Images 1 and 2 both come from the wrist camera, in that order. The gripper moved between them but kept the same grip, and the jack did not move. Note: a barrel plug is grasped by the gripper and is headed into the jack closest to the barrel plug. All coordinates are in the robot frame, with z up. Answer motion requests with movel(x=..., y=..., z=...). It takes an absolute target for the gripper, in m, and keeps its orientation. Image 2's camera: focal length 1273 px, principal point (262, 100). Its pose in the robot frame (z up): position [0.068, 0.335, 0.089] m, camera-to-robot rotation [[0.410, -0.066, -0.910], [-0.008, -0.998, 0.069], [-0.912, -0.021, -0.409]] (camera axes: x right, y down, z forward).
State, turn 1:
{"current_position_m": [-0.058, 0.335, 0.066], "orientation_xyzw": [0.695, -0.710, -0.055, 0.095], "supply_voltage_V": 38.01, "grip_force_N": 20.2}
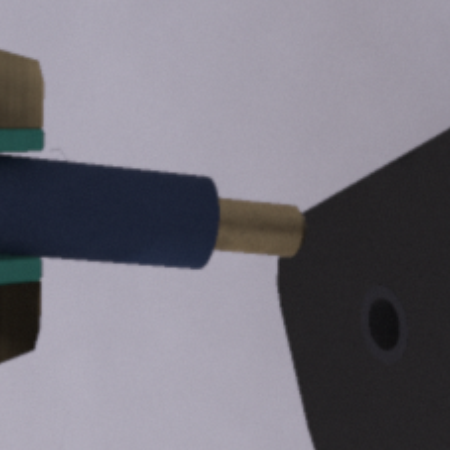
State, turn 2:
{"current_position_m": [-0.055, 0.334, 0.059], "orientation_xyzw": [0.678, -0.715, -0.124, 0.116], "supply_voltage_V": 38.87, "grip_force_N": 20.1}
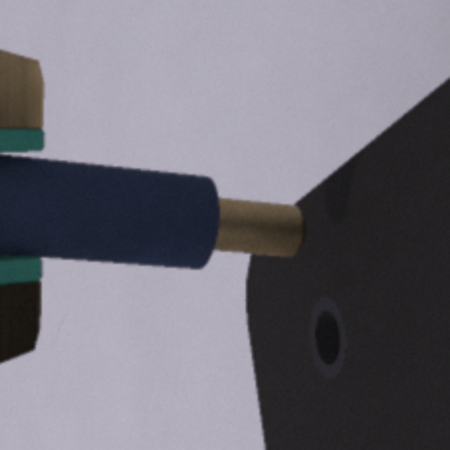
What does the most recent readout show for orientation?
[0.678, -0.715, -0.124, 0.116]

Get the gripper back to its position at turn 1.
movel(x=-0.058, y=0.335, z=0.066)

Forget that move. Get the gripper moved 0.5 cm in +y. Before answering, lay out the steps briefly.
Now at [-0.055, 0.334, 0.059]
Move by [0.000, 0.005, 0.000]
x: -0.055 + 0.000 = -0.055
y: 0.334 + 0.005 = 0.339
z: 0.059 + 0.000 = 0.059
So: movel(x=-0.055, y=0.339, z=0.059)

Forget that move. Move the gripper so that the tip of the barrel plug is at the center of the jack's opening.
movel(x=-0.056, y=0.323, z=0.055)
